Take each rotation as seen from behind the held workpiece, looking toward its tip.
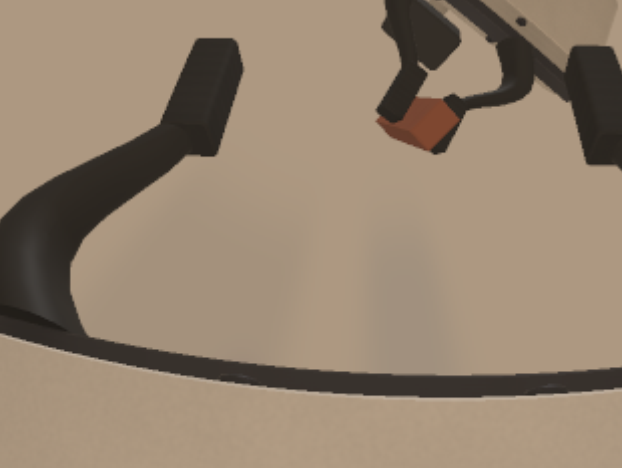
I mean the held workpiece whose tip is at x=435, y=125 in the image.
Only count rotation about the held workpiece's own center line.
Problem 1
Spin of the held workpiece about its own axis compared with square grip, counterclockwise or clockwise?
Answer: counterclockwise
